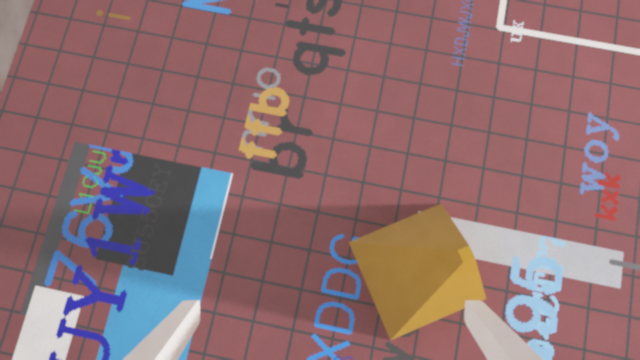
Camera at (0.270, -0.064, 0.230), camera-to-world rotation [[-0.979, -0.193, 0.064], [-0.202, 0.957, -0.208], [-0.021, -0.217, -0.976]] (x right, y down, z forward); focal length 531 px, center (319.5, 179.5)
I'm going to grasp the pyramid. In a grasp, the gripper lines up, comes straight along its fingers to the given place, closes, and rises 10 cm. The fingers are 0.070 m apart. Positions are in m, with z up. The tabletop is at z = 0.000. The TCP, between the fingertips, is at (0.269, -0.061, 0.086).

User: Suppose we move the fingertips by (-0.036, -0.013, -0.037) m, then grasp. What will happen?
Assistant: It slips out as the fingers close.
